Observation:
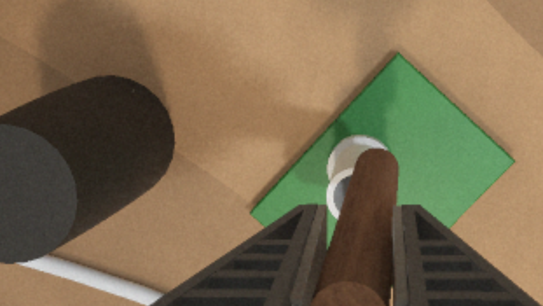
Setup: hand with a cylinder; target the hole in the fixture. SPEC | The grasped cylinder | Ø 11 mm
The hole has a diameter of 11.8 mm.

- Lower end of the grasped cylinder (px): (376, 169)
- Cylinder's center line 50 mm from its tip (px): (362, 245)
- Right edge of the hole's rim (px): (379, 199)
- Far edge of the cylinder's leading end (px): (374, 190)
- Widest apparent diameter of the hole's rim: 47 px
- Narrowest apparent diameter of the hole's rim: 45 px
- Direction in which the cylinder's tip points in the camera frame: [0.06, -0.14, 0.99]
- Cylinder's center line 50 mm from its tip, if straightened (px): (373, 246)
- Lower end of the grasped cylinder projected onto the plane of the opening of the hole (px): (376, 168)
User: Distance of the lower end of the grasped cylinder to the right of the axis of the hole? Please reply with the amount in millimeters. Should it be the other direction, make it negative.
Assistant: 4.4
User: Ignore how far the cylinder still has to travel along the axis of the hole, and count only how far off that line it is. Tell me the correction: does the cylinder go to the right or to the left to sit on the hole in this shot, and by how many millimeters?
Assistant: To the left, 4.4 millimeters
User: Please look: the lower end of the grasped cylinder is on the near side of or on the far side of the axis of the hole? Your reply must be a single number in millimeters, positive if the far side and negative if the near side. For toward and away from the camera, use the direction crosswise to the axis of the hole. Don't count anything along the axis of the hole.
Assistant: -7.8
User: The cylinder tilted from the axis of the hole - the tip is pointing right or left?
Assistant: Right
